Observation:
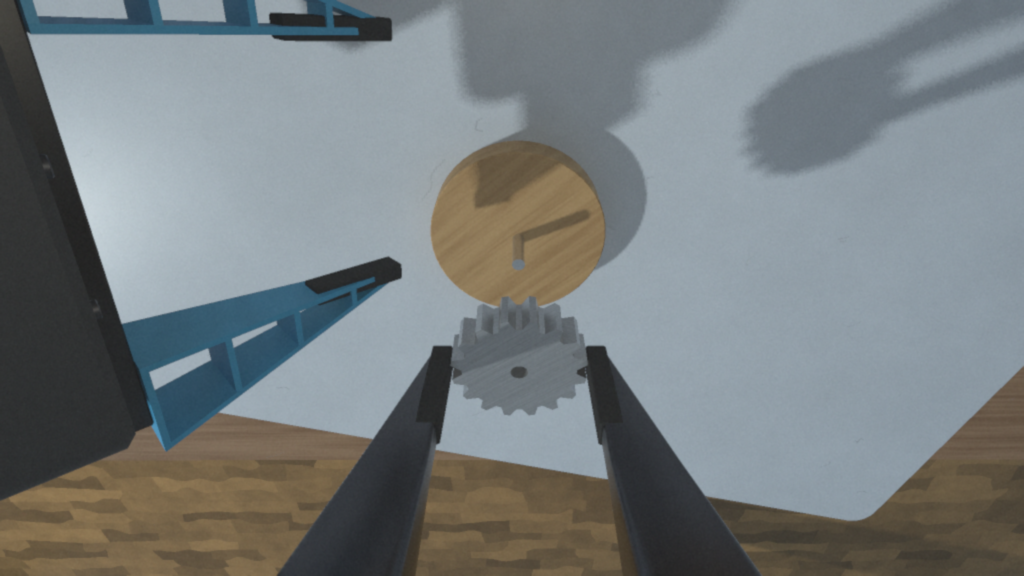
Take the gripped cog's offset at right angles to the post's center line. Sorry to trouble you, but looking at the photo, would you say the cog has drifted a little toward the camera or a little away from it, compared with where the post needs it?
away

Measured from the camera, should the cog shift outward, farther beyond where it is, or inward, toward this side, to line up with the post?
Inward

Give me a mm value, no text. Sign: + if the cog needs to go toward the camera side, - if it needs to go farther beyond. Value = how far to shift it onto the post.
1.4

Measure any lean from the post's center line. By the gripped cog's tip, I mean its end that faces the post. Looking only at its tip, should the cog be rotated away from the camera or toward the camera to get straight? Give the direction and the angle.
Away from the camera, 5°

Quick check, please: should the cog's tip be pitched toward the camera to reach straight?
No

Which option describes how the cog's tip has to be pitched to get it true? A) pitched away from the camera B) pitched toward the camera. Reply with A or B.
A
